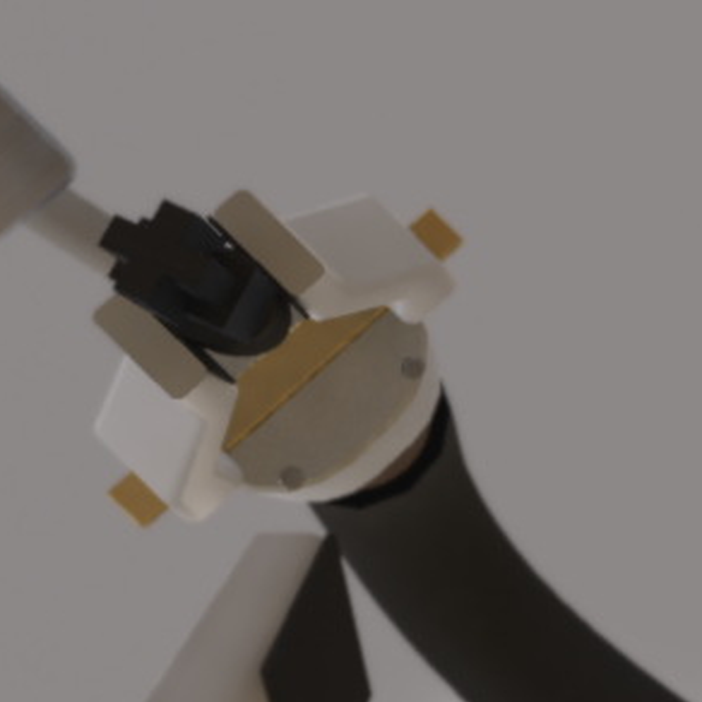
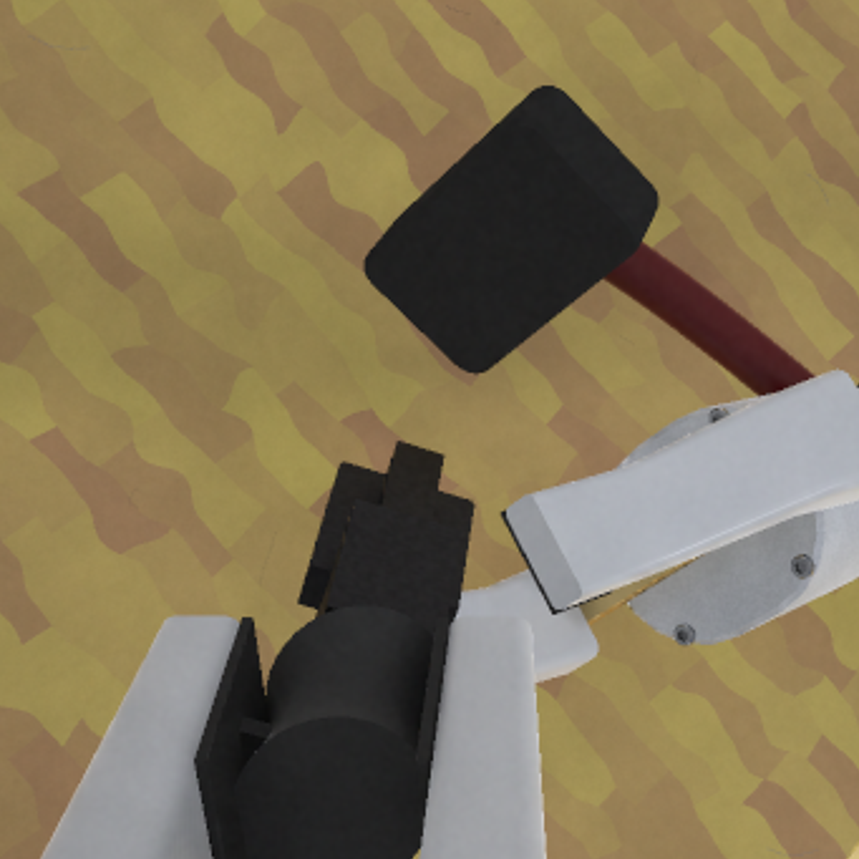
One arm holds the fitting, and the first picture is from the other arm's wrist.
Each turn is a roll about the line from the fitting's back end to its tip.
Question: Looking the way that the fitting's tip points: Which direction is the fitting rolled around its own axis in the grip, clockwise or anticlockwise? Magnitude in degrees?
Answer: Clockwise, 20.3°
